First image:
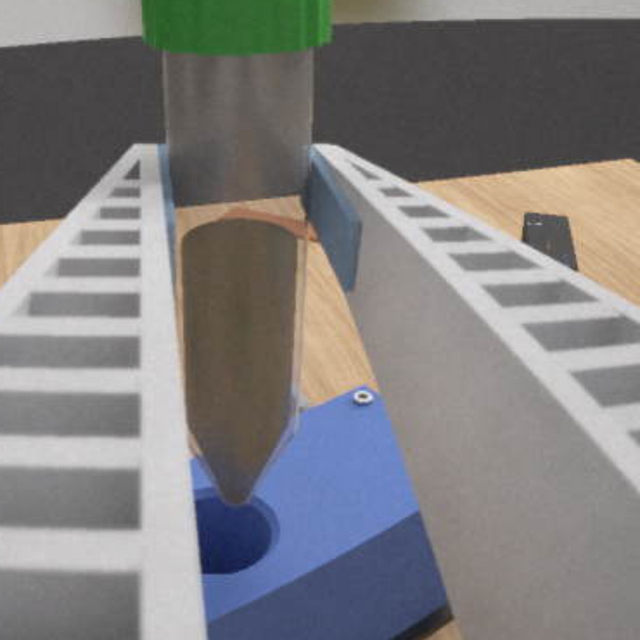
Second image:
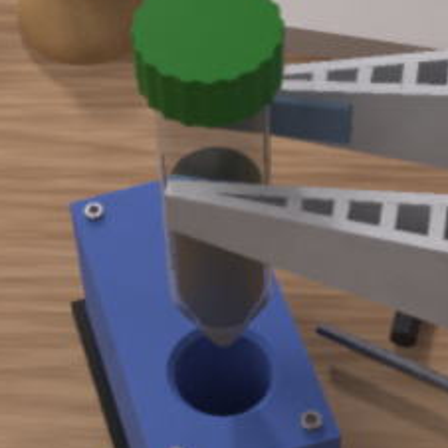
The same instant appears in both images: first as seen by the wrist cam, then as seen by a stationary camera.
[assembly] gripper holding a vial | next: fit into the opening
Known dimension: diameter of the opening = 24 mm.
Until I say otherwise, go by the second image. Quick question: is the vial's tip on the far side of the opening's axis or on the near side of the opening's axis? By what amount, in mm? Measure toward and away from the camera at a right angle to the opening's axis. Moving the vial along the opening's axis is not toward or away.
far side, 4 mm
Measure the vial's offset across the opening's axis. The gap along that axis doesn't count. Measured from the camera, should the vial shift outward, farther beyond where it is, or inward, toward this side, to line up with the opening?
Inward
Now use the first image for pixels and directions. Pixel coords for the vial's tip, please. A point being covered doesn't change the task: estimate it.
(235, 497)
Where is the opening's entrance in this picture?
(216, 529)
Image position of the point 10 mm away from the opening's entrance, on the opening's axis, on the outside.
(216, 496)
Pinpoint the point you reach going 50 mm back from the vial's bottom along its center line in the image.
(239, 289)
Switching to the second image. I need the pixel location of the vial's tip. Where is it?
(223, 336)
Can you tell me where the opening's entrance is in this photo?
(222, 370)
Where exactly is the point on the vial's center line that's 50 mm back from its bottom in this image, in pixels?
(216, 209)
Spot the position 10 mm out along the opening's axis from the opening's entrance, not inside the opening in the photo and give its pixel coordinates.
(221, 347)
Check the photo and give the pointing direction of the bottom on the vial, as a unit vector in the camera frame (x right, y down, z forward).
[0.11, 0.65, 0.75]
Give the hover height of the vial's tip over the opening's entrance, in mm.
9 mm
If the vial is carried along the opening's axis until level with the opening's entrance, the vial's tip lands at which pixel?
(224, 356)
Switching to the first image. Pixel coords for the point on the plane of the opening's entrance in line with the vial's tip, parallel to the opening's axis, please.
(235, 527)
